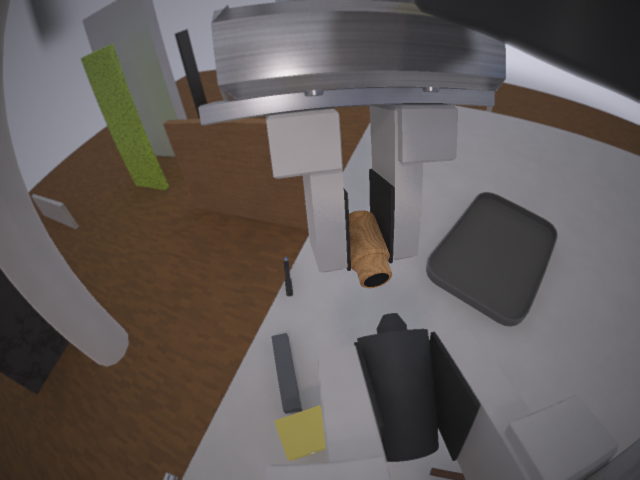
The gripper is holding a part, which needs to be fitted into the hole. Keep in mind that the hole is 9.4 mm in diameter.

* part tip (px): (390, 314)
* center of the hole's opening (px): (376, 280)
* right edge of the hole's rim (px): (389, 275)
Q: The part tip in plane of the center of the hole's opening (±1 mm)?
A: no
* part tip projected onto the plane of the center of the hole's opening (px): (374, 267)
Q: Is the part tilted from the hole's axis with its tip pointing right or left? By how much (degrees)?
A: 10.8° right
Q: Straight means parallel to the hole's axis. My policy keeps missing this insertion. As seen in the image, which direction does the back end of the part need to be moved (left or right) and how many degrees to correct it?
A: Right, 10.8 degrees
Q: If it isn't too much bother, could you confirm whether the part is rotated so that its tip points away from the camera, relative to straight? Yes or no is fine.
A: No
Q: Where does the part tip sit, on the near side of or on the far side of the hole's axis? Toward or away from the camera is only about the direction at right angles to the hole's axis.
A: near side
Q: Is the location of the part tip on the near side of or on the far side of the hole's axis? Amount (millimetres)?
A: 9 mm to the near side
